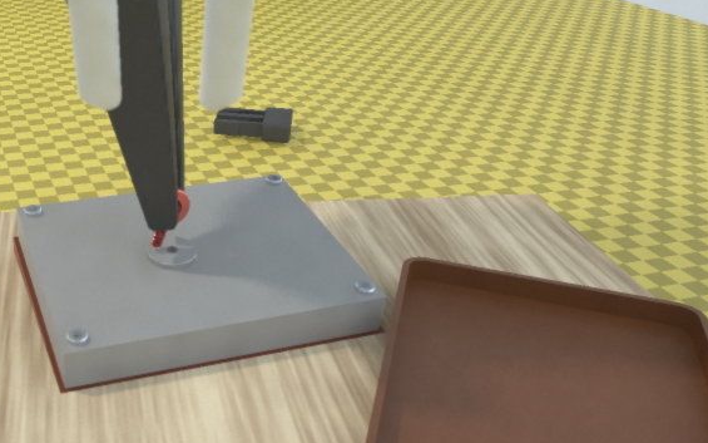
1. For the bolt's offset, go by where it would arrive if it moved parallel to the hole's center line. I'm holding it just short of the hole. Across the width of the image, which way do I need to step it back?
To the right.

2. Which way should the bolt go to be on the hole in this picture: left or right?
right

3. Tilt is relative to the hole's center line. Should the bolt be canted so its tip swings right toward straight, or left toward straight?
Right
